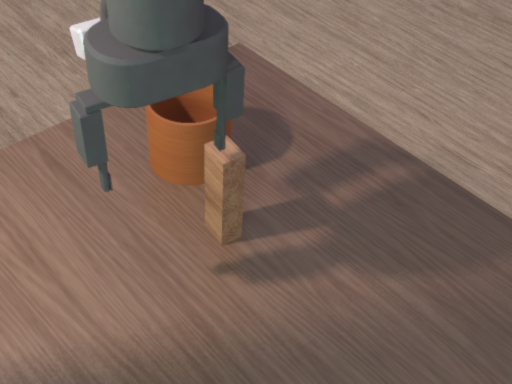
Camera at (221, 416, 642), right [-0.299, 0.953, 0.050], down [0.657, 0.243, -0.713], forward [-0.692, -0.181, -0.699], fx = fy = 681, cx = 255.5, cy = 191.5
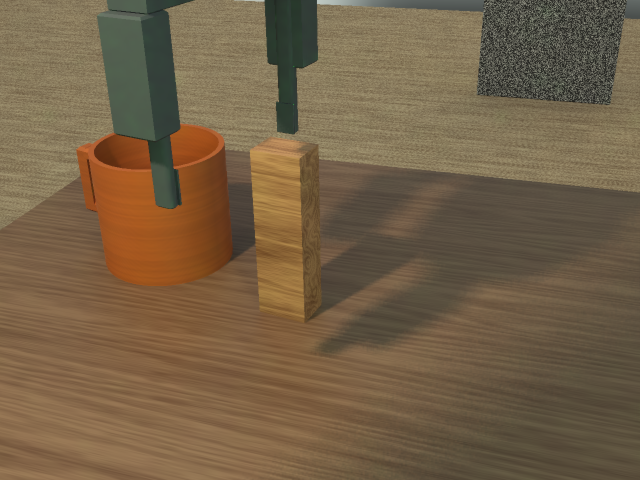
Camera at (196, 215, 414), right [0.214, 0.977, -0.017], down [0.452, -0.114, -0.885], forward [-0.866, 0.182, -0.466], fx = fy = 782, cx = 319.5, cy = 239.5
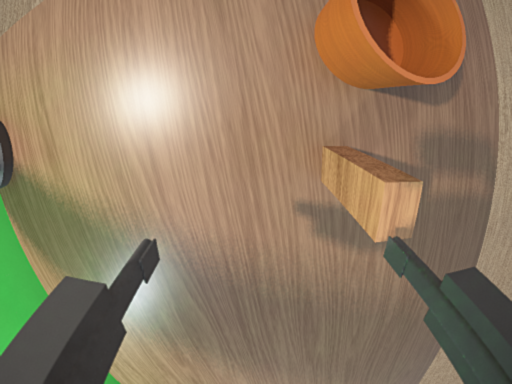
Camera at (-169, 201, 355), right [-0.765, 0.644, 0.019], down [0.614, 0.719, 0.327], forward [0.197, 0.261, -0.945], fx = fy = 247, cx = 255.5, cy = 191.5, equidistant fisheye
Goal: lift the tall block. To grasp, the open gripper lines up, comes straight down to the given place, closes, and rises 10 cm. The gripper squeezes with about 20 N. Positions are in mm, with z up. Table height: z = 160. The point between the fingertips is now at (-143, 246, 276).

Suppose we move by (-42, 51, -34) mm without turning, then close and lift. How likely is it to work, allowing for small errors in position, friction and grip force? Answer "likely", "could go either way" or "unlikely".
unlikely
